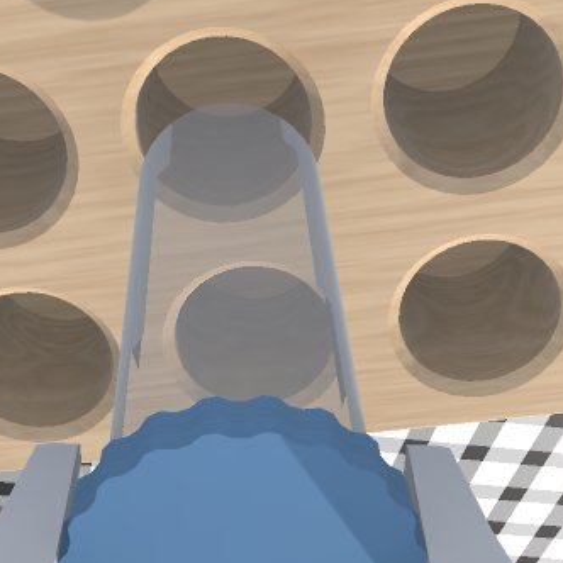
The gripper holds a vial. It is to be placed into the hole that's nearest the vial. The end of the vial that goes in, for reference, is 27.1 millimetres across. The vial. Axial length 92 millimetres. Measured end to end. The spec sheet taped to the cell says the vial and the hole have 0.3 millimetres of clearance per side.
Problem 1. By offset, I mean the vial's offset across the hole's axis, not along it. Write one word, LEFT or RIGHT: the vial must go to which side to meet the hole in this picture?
LEFT
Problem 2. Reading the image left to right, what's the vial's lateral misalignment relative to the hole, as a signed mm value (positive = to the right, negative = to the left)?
+1.4 mm
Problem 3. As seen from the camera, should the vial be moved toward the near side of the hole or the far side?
near
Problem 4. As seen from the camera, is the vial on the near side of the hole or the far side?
far
